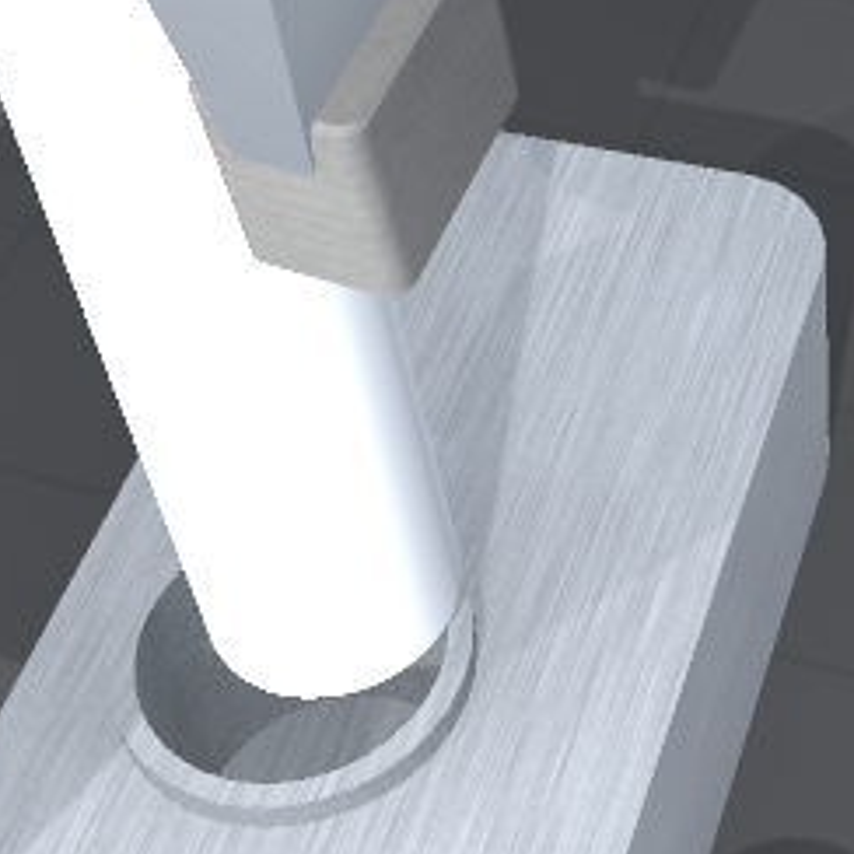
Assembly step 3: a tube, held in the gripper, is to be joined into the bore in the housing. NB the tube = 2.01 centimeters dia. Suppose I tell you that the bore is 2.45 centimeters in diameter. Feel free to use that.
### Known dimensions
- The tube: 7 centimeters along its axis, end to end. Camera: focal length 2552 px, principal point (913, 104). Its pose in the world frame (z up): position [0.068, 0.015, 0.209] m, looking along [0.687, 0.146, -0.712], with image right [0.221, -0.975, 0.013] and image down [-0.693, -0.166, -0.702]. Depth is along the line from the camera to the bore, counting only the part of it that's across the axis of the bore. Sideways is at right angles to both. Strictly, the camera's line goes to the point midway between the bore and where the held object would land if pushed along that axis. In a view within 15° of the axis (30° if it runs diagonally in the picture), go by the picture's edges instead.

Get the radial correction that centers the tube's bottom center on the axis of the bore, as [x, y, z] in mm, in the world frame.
[-4.1, 2.4, 0.0]

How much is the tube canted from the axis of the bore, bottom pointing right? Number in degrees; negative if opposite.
2

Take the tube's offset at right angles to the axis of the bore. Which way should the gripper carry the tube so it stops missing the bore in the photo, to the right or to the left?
It should carry it to the left.

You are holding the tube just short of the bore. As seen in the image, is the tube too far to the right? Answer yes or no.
Yes

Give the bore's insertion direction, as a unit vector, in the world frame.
[0.00, 0.00, -1.00]

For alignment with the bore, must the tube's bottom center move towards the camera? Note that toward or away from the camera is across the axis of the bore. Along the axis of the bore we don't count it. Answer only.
yes

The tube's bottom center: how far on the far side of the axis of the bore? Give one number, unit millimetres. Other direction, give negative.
2.1

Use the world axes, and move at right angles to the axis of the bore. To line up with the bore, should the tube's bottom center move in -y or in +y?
+y

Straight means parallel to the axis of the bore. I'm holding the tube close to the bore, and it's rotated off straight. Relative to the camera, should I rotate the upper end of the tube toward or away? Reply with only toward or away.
toward

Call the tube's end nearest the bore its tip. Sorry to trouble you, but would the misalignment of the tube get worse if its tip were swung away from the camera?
No

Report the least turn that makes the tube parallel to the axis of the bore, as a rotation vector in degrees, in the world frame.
[3, -1, 0]

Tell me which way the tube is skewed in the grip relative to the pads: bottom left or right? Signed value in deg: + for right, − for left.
3

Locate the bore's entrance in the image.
(292, 644)

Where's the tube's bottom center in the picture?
(335, 588)

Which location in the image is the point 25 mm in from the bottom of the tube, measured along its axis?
(269, 385)

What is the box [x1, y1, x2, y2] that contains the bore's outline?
[134, 518, 447, 782]

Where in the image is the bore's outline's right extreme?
(443, 597)

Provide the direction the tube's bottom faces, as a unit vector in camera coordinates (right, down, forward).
[0.03, 0.72, 0.69]

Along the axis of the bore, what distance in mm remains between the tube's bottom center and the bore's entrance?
2.6 mm

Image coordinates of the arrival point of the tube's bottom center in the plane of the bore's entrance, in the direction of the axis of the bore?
(340, 607)

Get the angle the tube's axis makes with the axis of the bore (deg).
3
